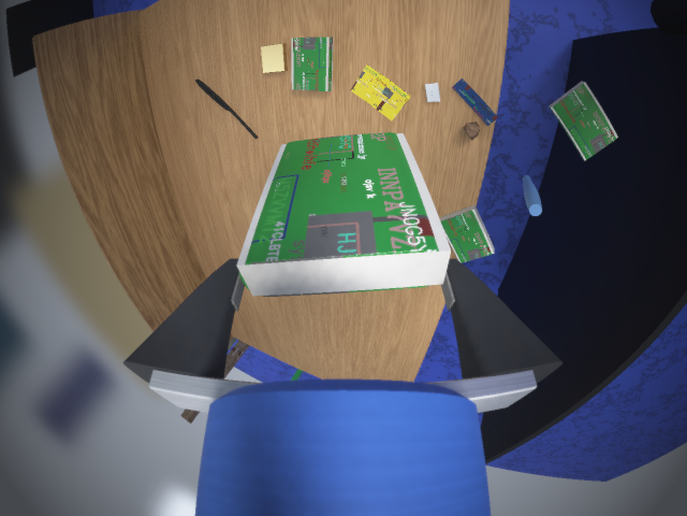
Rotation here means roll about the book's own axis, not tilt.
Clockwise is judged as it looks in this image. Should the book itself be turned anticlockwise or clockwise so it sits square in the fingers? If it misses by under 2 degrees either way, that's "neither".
Clockwise
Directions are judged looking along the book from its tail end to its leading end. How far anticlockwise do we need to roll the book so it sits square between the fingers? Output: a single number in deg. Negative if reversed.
-6
